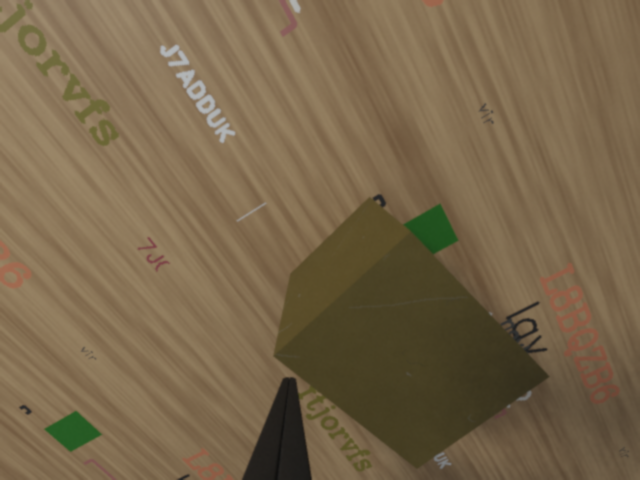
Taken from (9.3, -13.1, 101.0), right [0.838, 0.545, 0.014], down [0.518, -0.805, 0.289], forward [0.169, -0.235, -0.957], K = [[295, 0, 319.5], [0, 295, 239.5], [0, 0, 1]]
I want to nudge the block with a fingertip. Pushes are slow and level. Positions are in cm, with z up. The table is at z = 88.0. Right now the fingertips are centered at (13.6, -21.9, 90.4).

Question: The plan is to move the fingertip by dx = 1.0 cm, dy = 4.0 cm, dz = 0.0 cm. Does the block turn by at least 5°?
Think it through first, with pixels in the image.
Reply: The push goes from (289, 380) to (361, 324).
In the image, it goes mostly right.
The center of mass is at (389, 313). Projected to the push's height, it's at (386, 305).
The push's line passes through the center of mass.
Pushing right, through the center of mass, slides it with almost no turn.
Answer: No.

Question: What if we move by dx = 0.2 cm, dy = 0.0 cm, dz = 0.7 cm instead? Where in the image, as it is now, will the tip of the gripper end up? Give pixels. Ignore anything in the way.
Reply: (292, 394)

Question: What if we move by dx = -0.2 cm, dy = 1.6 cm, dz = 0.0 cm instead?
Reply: (305, 352)

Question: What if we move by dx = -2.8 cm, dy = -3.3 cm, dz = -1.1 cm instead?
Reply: (206, 386)

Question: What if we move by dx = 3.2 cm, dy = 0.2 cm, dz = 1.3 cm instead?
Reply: (355, 435)
